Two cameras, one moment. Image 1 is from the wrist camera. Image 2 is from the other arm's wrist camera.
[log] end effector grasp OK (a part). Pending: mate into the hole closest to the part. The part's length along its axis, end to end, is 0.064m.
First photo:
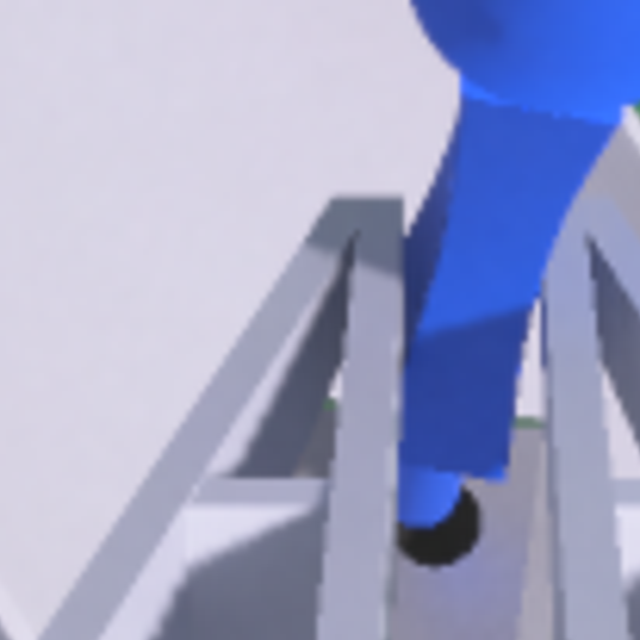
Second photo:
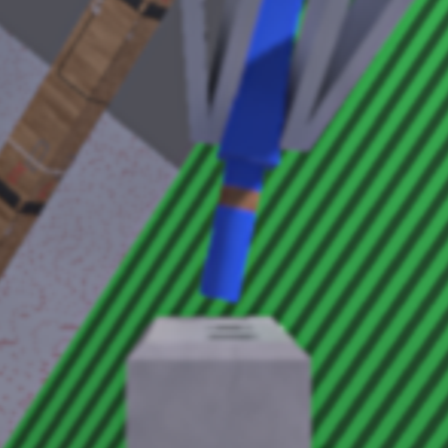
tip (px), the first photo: (417, 488)
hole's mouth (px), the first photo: (436, 522)
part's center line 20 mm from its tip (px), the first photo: (474, 281)
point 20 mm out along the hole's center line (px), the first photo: (397, 312)
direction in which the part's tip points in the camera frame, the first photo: [-0.12, 0.65, 0.75]
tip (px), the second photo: (218, 298)
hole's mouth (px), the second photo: (226, 319)
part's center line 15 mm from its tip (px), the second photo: (249, 147)
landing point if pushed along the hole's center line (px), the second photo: (218, 319)
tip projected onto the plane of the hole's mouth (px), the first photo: (420, 508)

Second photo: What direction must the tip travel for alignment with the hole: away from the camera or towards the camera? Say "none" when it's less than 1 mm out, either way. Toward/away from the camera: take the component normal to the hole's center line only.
none

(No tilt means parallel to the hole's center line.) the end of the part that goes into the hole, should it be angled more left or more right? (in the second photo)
right

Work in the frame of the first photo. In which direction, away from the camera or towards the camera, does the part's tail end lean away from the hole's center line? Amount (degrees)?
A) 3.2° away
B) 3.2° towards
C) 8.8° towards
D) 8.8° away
B

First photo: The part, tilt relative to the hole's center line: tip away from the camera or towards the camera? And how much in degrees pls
3.2° away
